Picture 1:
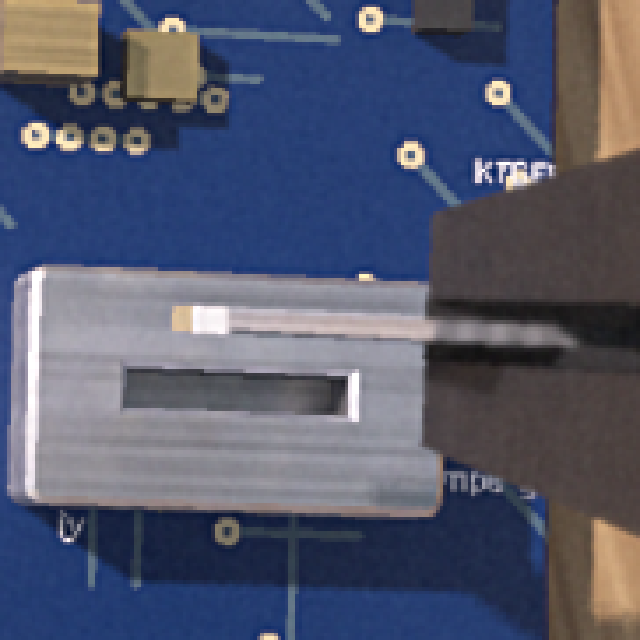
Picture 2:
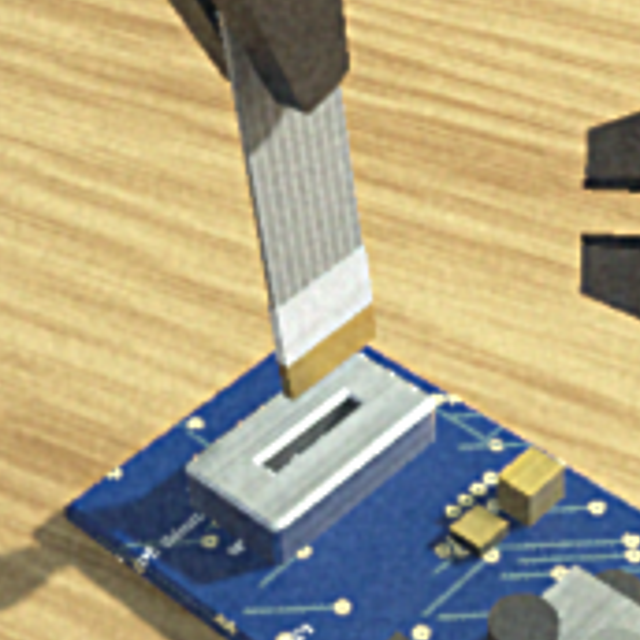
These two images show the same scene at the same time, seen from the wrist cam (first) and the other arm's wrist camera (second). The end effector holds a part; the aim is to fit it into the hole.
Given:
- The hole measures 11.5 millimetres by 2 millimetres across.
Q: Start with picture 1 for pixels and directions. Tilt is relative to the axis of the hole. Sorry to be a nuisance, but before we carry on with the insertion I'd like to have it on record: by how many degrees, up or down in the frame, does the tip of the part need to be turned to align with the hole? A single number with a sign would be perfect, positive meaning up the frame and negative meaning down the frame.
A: -5.1°
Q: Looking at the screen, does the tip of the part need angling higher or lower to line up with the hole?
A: Lower
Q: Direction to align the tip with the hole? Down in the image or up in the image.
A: down
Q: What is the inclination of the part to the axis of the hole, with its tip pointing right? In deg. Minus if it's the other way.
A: -0.4
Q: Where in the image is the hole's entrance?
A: (240, 391)
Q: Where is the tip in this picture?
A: (282, 323)
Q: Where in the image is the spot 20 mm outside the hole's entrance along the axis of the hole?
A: (354, 364)
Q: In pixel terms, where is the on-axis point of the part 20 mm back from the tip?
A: (412, 329)
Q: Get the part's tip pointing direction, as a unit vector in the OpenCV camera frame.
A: [-0.17, -0.02, 0.99]
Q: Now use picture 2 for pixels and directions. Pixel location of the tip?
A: (331, 366)
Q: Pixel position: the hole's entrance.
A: (311, 430)
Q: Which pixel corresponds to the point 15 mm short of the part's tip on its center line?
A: (309, 227)
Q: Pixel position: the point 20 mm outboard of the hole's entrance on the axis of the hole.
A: (298, 262)
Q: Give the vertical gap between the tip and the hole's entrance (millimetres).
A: 9
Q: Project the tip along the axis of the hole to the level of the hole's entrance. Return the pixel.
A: (336, 442)
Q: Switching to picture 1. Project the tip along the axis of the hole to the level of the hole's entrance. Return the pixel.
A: (233, 337)
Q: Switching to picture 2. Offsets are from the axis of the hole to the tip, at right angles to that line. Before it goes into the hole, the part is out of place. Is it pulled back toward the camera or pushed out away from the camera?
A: Pulled back
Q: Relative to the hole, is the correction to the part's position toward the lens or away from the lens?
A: Away from the lens
